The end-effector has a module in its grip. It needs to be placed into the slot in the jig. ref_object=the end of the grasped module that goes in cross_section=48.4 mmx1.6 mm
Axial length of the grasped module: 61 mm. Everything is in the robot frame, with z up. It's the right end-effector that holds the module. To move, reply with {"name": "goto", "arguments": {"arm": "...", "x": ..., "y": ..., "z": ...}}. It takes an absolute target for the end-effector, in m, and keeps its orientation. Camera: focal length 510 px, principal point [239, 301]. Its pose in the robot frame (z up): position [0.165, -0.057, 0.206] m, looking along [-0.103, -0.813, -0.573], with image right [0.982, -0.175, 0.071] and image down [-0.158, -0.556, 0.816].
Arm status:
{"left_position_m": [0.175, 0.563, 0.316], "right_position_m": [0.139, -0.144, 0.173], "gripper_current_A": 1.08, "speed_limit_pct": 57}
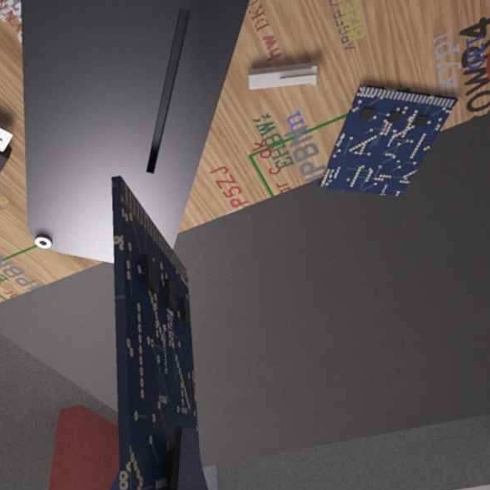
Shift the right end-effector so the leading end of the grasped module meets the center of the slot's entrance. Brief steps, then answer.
Now at [0.139, -0.144, 0.173]
Move by [0.000, -0.003, -0.050]
x: 0.139 + 0.000 = 0.139
y: -0.144 - 0.003 = -0.147
z: 0.173 - 0.050 = 0.123
Final answer: {"name": "goto", "arguments": {"arm": "right", "x": 0.139, "y": -0.147, "z": 0.123}}
